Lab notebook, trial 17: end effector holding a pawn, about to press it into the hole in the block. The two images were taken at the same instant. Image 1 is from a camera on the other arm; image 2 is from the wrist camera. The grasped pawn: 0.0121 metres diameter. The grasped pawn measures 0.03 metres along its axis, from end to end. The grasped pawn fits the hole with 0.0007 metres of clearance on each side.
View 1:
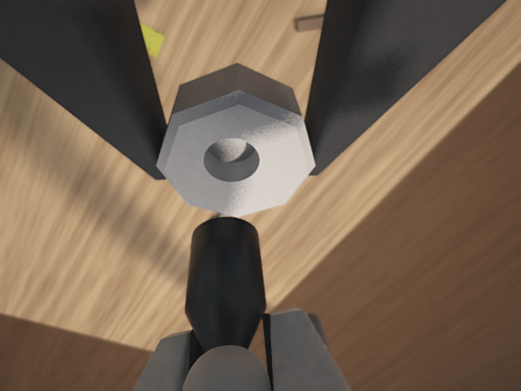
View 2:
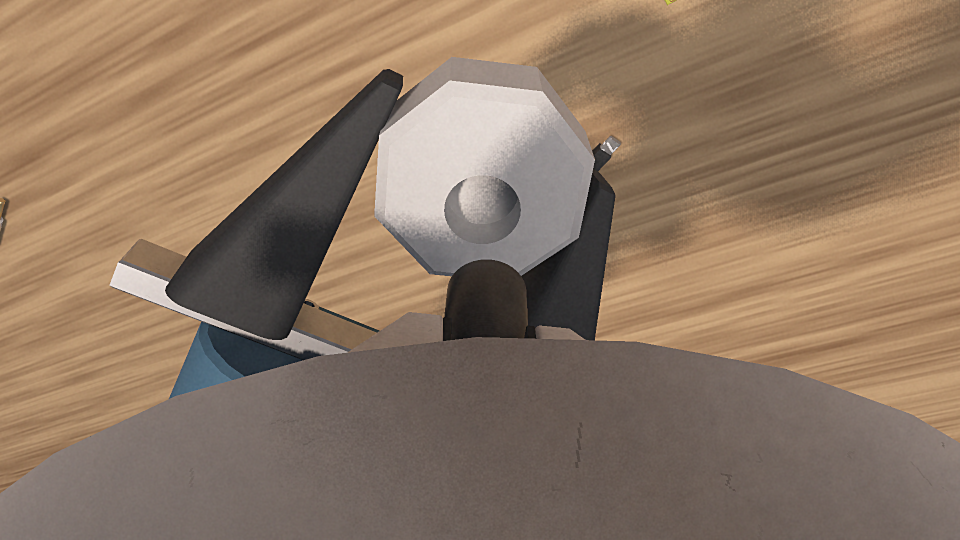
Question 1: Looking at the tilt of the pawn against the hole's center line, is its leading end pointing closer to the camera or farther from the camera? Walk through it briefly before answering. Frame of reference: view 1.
If it were straight, the pawn would be seen about 54° from end-on
It's seen about 52° from end-on
Its back end leans 54 - 52 = 2° closer to the camera, so its leading end points farther from the camera
=> farther

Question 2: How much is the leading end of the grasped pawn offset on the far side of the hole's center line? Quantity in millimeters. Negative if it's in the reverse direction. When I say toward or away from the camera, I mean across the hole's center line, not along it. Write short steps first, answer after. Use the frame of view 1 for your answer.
View 1: leading end at (225, 236), hole at (231, 161)
View 2: leading end at (486, 291), hole at (482, 210)
Let g be the gap along the axis, d the offset away from view 1's camera, and s the offset to the right in view 1
s ≈ -1.4 mm
In view 1 it looks 13.6 mm out along the axis: 0.63 g + 0.77 d + 0.01 s = 13.6
In view 2 it looks 12.3 mm out along the axis: 0.45 g - 0.77 d - 0.46 s = 12.3
Solving: g = 23.4 mm, d = -1.5 mm
=> -1.5

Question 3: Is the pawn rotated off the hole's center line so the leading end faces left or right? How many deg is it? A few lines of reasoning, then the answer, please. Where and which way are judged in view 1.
Leading end at (225, 236)
20 mm back along its center line: (226, 356)
If it were straight, that would be at (225, 358)
The difference has a component of 1.5 px right
At about 7.54 px/mm, that's 1.5 / 7.54 = 0.2 mm
Its back end leans asin(0.2 / 20) = 1° that way, so its leading end points left
=> left, 1 degree
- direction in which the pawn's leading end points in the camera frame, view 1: [-0.09, -0.69, 0.72]
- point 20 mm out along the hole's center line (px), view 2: (483, 268)
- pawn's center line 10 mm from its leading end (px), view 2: (485, 330)
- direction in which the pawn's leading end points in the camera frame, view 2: [0.02, -0.53, 0.85]
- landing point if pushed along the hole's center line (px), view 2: (485, 221)
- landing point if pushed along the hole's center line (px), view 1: (225, 156)

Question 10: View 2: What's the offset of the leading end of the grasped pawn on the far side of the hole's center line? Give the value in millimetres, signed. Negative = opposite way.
2.1

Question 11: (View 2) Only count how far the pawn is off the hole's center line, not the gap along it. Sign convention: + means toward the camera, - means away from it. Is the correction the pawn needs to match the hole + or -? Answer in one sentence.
The correction is +.
